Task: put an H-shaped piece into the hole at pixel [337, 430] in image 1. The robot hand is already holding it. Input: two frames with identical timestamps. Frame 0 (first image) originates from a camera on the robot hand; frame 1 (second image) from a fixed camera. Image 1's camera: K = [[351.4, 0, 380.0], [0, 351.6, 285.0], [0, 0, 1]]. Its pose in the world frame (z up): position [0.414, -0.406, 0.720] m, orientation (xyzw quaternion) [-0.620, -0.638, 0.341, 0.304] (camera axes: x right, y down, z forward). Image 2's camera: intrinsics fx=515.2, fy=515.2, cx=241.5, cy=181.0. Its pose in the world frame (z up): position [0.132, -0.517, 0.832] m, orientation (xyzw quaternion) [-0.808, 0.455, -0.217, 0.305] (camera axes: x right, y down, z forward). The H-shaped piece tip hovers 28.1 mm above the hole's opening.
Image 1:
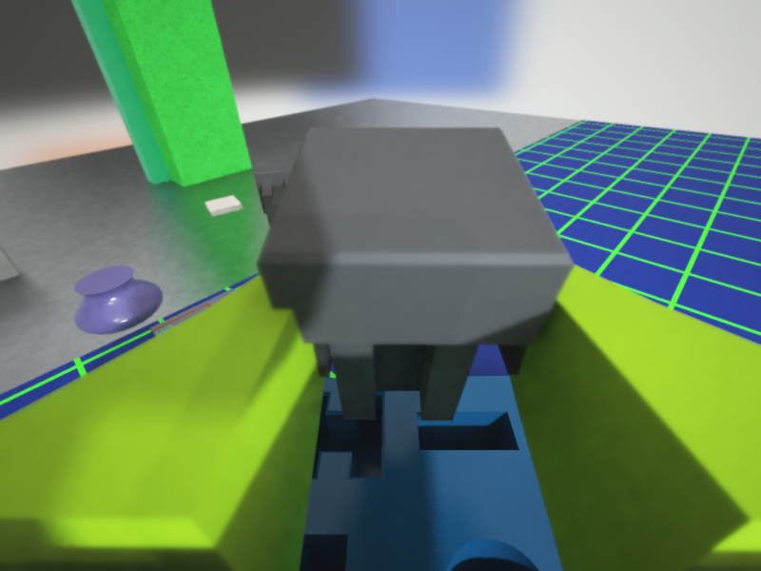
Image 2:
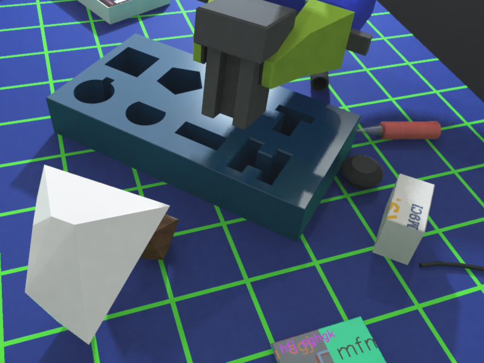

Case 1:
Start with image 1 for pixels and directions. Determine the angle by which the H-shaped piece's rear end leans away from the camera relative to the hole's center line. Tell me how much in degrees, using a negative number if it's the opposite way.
-11

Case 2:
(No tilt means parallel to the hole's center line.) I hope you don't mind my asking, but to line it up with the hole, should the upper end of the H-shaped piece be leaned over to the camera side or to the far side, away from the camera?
Far side

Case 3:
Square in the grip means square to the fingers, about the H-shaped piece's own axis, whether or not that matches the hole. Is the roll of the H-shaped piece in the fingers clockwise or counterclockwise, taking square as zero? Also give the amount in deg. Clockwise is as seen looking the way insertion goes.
0 degrees
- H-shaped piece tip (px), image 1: (397, 373)
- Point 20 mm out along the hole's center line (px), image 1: (330, 393)
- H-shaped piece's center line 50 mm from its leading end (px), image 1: (404, 236)
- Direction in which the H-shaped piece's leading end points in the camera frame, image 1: [0.00, 0.69, 0.72]
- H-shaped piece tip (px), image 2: (234, 113)
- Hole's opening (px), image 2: (260, 160)
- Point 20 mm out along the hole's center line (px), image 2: (263, 135)
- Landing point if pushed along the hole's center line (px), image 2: (231, 148)
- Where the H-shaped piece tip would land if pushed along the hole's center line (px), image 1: (397, 428)
